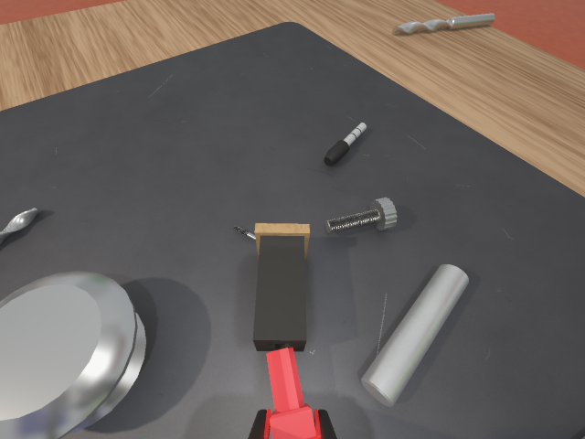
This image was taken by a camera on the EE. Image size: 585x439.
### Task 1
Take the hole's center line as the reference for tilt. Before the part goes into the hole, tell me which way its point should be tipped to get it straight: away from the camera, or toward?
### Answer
Away
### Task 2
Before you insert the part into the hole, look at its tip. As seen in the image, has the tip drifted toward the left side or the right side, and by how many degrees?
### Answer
The left side, 12 degrees
